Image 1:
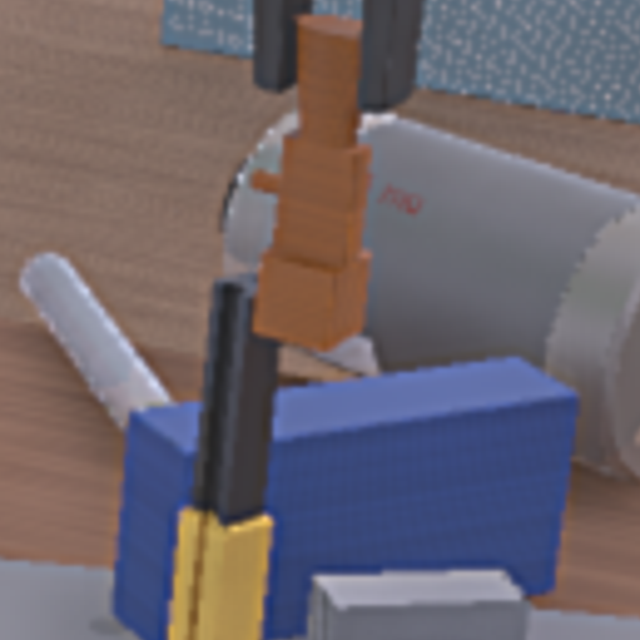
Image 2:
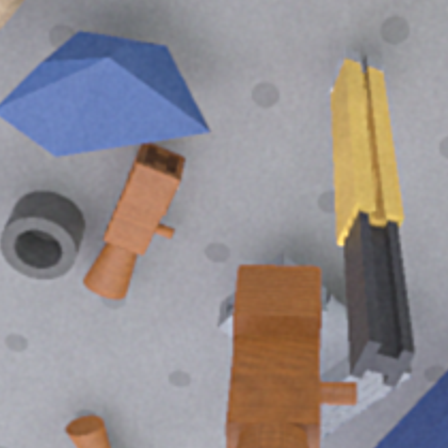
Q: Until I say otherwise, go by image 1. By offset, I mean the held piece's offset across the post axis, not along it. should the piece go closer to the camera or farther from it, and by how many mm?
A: farther from the camera, 21.8 mm

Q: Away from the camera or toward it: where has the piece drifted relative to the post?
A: Toward it

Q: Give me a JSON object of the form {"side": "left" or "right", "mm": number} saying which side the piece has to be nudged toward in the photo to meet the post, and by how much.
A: {"side": "left", "mm": 10.0}

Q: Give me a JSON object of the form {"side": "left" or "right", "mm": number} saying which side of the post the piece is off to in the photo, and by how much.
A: {"side": "right", "mm": 10.0}

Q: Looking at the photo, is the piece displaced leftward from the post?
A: No

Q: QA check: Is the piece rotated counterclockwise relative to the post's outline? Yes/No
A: Yes

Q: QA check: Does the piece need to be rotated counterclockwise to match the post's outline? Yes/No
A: No
